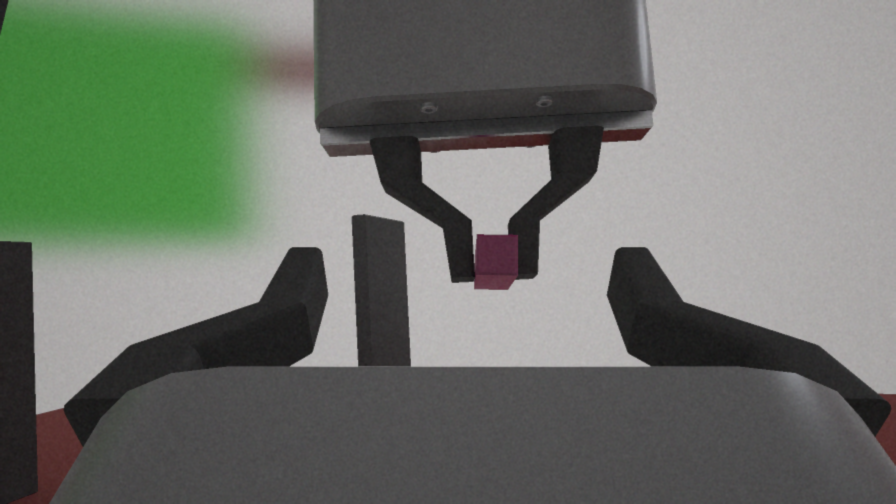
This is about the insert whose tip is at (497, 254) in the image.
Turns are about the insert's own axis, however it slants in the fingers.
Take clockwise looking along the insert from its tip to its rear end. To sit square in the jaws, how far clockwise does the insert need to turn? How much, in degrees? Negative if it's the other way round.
-4
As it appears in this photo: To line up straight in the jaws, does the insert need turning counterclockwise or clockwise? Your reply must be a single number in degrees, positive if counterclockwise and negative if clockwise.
4
